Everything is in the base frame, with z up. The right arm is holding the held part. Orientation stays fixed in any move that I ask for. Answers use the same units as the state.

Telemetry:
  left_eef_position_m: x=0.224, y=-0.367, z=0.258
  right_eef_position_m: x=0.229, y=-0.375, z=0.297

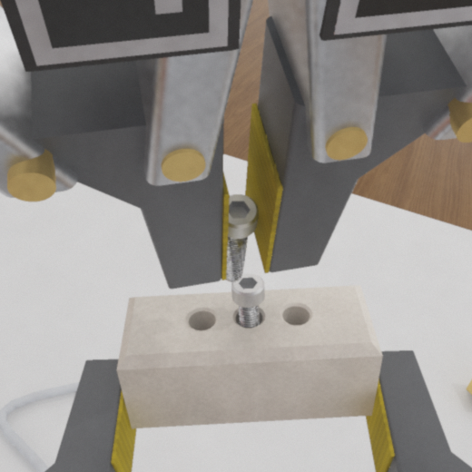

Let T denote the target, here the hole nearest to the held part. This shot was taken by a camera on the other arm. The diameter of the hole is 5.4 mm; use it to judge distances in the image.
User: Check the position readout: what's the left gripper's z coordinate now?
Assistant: 0.258 m
